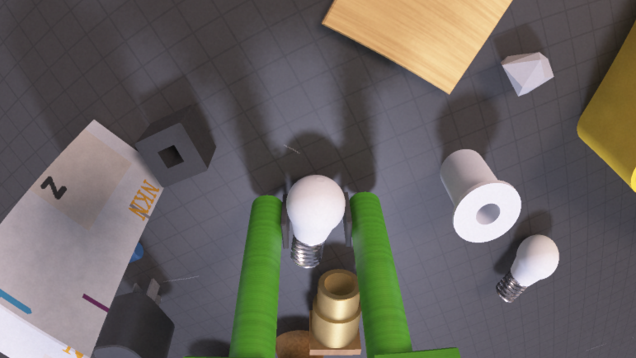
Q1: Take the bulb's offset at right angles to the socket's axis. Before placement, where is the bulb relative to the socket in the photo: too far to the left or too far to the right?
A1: It's too far to the left.
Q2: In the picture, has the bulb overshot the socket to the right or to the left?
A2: It has overshot to the left.
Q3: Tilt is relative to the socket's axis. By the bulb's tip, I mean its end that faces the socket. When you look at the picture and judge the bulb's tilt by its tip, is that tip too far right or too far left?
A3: The tip is too far left.
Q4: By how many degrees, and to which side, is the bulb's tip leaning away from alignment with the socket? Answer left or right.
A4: 6.7 degrees, left
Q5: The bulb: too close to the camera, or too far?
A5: Too close
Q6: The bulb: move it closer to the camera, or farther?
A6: Farther
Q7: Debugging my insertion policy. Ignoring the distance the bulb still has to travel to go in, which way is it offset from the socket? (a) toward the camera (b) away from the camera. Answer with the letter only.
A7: a
